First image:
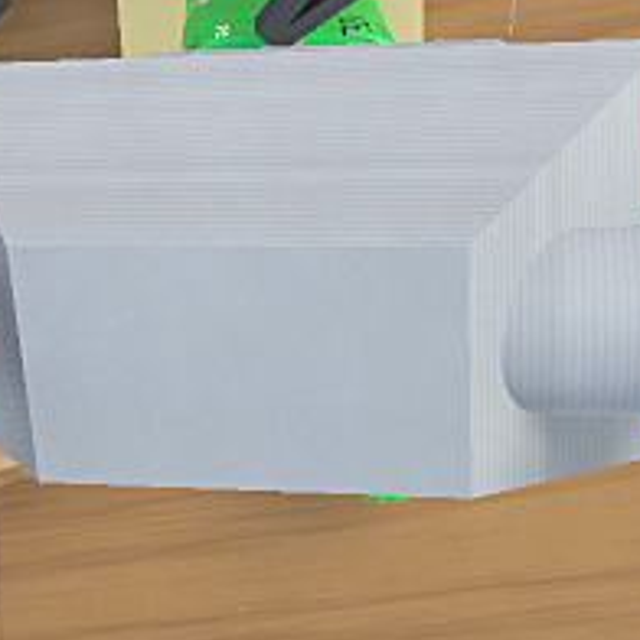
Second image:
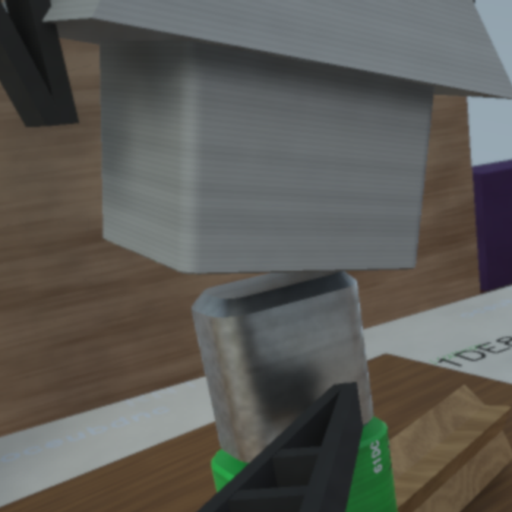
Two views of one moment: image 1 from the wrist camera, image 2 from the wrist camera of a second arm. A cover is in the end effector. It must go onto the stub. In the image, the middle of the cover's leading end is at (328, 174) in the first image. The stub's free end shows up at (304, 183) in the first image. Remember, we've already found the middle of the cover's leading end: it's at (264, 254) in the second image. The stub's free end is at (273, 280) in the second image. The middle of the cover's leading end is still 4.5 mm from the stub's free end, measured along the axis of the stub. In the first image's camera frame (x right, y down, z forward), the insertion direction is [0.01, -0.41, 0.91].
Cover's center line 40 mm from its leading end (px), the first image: (255, 335)
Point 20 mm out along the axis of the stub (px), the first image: (317, 264)
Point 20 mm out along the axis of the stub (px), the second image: (249, 135)
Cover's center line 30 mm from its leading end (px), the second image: (275, 17)
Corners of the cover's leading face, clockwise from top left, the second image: (98, 238), (318, 239), (420, 269), (184, 275)
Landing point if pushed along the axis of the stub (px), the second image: (269, 285)
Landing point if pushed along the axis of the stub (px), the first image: (325, 158)
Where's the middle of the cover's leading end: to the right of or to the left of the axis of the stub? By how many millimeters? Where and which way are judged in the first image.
Right, 2.5 mm
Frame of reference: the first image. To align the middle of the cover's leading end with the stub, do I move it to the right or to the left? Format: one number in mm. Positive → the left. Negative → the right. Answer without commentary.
2.5
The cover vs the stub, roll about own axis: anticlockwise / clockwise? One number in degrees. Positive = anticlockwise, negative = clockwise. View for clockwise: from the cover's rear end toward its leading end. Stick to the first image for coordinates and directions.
2
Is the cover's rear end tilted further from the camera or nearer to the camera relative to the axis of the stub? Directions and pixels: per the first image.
Nearer
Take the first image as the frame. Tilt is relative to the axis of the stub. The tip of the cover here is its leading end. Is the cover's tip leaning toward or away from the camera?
It's leaning away from the camera.
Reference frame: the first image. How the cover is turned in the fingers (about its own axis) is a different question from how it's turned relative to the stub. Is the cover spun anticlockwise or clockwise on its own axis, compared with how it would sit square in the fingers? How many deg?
0°
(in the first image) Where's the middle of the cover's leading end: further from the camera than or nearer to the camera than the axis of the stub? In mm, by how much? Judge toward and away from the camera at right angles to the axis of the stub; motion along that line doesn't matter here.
Nearer, 2.3 mm
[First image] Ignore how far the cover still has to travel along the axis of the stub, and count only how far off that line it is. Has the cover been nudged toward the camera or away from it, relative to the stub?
Toward it
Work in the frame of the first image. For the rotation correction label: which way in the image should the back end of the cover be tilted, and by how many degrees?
Right, 11°
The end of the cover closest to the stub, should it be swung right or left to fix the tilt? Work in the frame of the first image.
It should be swung left.
